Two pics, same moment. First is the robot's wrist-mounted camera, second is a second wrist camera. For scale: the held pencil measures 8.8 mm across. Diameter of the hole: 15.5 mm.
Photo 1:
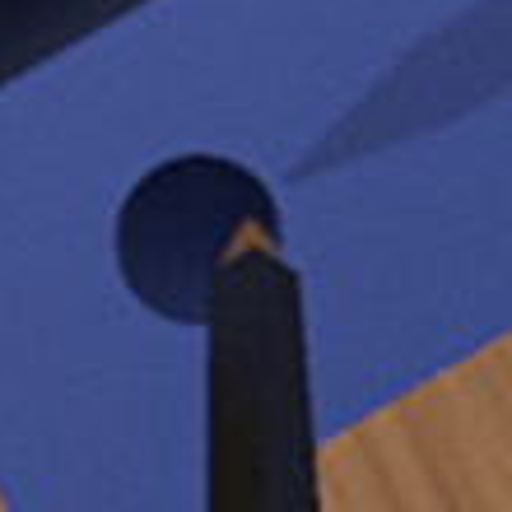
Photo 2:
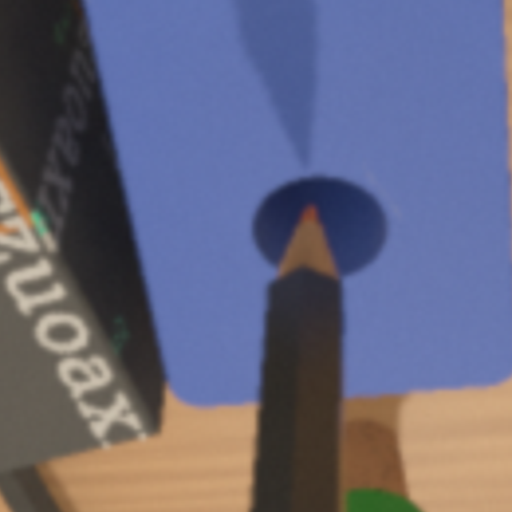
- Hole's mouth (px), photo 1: (198, 239)
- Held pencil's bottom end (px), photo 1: (249, 221)
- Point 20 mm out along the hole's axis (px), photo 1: (192, 363)
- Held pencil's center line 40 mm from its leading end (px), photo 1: (260, 480)
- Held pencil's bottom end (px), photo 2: (310, 210)
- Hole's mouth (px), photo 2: (319, 229)
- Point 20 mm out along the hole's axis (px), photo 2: (321, 359)
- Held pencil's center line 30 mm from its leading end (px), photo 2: (301, 412)
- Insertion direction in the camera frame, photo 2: [0.02, -0.52, 0.85]
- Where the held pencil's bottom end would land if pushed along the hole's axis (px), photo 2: (310, 191)
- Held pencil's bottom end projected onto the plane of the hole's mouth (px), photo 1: (250, 203)
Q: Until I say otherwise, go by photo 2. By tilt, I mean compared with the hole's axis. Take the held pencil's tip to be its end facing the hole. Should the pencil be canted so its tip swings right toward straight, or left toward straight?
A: Left
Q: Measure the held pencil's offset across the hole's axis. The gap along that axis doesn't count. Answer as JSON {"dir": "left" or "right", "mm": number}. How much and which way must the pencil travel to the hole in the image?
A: {"dir": "right", "mm": 1.0}
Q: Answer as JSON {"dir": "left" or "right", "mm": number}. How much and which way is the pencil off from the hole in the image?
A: {"dir": "left", "mm": 1.0}
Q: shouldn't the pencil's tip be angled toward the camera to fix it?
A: yes
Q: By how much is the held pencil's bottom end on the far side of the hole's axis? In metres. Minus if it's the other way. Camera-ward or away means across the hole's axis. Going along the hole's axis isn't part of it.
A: -0.0056
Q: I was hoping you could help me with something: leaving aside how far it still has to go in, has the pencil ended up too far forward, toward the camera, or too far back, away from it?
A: forward
